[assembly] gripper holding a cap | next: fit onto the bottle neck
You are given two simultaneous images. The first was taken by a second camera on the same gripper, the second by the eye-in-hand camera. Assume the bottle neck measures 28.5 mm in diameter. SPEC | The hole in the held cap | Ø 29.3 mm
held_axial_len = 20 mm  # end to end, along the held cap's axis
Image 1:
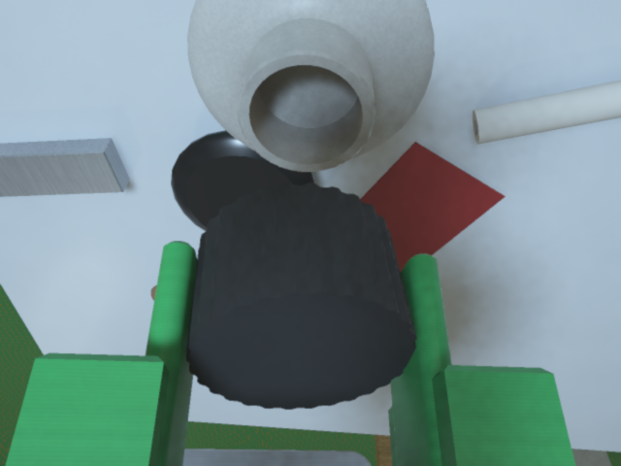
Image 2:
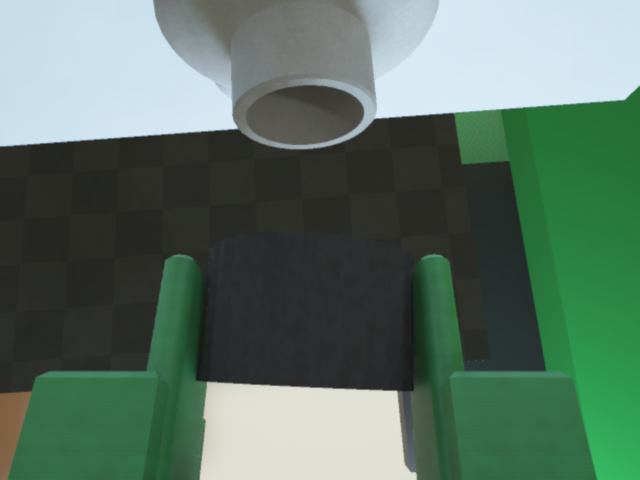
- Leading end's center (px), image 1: [296, 255]
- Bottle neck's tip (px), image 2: [305, 118]
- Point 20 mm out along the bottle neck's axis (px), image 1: [300, 180]
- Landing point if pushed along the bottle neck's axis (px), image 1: [304, 151]
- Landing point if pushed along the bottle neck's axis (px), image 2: [301, 96]
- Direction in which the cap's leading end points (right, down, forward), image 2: [0.05, -0.96, 0.26]
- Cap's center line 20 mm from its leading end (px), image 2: [305, 384]
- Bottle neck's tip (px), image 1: [305, 118]
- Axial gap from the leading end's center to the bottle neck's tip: 30.5 mm
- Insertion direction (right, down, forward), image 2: [-0.07, -0.97, 0.25]
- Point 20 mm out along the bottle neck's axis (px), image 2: [311, 214]
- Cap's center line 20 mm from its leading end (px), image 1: [303, 359]
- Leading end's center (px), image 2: [311, 259]

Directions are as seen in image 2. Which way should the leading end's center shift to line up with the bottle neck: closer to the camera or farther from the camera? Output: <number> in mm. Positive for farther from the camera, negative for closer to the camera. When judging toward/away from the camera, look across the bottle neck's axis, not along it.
8.1

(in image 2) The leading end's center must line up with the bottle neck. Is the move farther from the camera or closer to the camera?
Farther

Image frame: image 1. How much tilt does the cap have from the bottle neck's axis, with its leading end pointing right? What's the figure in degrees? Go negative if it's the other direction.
-6
